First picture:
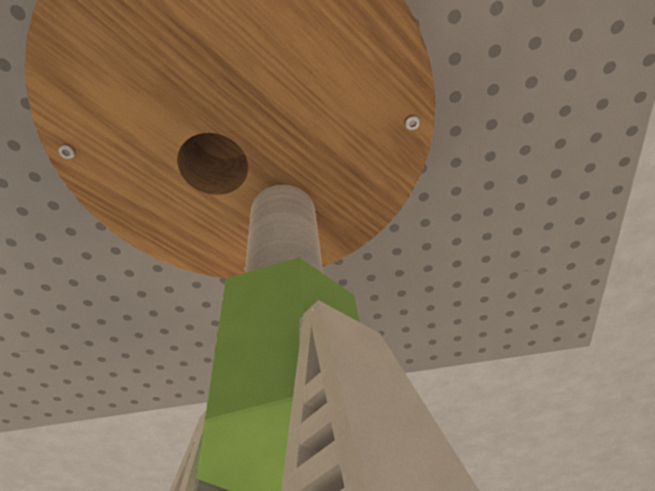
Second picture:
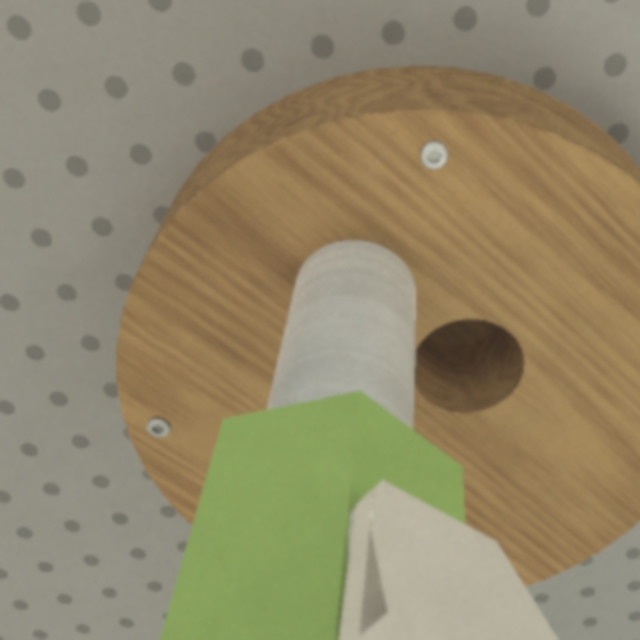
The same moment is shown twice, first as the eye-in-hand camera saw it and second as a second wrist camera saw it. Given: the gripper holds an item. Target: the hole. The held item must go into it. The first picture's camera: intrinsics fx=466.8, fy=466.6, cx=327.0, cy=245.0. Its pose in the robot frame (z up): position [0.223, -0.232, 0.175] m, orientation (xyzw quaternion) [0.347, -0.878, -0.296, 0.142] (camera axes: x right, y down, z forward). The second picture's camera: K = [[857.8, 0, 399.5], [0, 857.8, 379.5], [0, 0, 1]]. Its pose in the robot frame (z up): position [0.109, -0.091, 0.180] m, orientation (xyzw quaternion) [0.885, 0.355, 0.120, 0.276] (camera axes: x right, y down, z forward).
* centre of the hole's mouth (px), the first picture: [213, 165]
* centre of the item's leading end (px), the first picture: [283, 213]
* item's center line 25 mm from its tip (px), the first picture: [283, 253]
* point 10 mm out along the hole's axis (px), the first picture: [208, 179]
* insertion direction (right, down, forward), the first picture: [-0.04, -0.62, 0.78]
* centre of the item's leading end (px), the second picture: [355, 293]
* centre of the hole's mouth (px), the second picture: [467, 367]
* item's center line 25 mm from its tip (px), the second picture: [346, 371]
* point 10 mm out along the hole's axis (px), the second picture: [471, 395]
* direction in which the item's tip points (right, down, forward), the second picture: [0.03, -0.62, 0.78]
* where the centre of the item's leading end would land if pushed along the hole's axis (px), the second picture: [356, 288]
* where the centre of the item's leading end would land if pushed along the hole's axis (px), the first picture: [283, 210]
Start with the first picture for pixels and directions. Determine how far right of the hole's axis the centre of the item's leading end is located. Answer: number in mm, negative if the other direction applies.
27.1
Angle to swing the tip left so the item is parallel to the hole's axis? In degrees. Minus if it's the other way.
-2
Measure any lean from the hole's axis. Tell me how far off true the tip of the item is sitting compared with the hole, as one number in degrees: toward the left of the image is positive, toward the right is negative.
2°
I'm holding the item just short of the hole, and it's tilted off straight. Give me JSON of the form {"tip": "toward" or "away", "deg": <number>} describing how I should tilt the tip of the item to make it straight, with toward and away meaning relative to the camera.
{"tip": "toward", "deg": 4}
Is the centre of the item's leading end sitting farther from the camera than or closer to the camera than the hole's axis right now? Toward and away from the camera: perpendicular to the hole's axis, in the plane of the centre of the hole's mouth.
farther
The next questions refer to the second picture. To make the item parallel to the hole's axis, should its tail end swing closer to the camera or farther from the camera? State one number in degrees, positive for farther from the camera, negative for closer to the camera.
-3
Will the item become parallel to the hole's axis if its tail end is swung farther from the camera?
no
